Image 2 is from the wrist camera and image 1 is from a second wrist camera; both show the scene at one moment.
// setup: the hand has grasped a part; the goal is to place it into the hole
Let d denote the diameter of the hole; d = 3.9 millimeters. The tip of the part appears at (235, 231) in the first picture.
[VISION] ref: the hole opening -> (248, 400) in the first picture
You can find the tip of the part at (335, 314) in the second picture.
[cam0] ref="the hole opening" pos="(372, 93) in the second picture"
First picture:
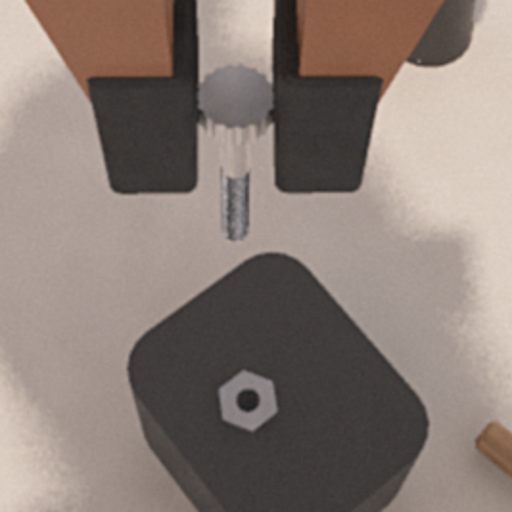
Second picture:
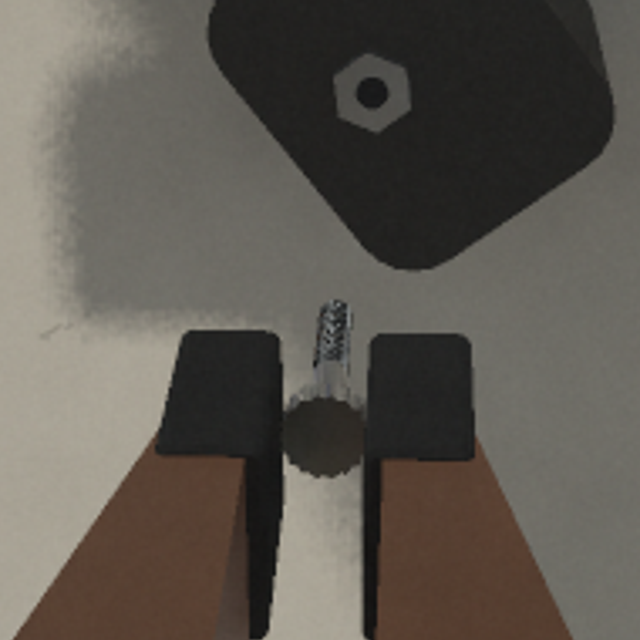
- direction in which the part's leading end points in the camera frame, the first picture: [-0.04, 0.51, 0.86]
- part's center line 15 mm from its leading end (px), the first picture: (235, 162)
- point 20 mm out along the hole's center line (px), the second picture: (367, 154)
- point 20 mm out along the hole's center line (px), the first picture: (249, 361)
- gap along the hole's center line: 63.6 mm
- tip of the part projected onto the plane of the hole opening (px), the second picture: (356, 84)
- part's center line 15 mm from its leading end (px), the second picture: (329, 379)

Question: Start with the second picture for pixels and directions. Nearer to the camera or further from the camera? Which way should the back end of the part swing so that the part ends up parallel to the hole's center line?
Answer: further

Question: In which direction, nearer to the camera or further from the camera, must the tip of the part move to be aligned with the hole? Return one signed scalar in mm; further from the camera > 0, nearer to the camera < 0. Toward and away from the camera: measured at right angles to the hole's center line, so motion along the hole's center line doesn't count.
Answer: 0.9

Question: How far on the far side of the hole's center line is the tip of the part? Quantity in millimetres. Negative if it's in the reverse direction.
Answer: -0.9
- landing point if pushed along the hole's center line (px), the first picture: (236, 394)

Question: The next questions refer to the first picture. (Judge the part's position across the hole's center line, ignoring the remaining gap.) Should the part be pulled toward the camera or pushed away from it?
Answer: pulled

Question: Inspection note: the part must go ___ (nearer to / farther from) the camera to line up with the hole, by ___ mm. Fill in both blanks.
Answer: Nearer to, 1.0 mm

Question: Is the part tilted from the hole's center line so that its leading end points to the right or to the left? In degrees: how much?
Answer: 0°

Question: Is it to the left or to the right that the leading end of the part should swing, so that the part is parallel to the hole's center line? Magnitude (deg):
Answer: 0°
